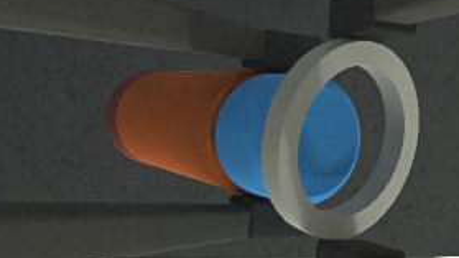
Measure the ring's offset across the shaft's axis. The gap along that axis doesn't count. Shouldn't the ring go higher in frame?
No
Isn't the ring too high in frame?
Yes
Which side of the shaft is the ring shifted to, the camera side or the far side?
The far side, 0.8 mm.
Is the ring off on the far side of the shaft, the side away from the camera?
Yes
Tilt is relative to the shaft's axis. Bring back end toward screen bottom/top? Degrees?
Toward screen top, 6°
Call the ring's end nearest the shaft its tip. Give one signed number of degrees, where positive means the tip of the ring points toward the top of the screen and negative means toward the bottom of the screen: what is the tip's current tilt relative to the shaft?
6
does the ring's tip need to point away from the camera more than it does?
yes
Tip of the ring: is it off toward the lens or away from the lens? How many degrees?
Toward the lens, 13°
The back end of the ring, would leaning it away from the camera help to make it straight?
No
